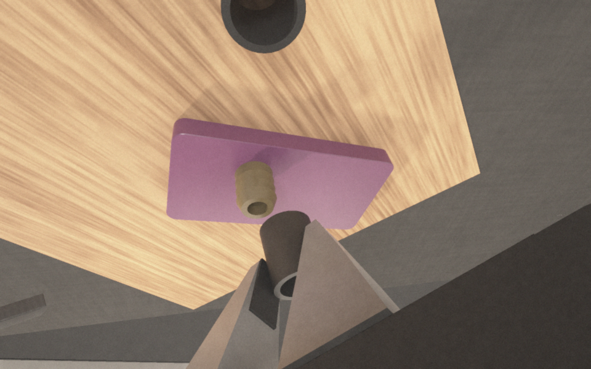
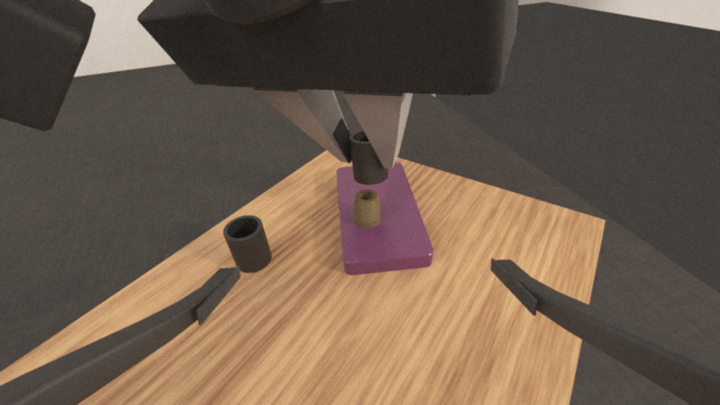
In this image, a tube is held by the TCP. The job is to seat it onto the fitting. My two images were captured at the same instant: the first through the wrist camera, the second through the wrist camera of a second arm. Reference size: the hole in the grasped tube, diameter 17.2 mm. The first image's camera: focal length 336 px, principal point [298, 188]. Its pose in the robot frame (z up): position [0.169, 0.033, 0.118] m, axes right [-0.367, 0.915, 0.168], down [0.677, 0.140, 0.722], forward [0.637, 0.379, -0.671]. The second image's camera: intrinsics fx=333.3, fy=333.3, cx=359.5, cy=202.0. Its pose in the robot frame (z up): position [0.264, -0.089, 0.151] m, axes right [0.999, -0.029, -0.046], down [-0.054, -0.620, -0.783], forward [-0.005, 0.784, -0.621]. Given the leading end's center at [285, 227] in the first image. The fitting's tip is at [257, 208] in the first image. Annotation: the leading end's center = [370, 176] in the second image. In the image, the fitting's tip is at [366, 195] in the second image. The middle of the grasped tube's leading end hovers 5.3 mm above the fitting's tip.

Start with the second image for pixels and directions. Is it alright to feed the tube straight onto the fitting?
No. Swing the tube's back end 2.3° to the right and 5.6° toward the viewer, pivoting on its leading end. Shift the tube 3.3 mm to the left and 12.5 mm toward the viewer. Then slide it straight on.
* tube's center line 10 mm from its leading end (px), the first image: [291, 247]
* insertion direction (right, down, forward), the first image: [-0.17, -0.72, 0.67]
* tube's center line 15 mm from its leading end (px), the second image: [369, 154]
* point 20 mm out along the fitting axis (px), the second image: [365, 167]
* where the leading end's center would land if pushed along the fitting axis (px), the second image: [371, 183]
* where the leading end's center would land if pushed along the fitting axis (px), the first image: [283, 217]
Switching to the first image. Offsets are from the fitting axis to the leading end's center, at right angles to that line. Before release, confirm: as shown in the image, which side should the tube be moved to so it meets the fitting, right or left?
Left
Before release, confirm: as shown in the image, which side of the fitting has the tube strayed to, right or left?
Right
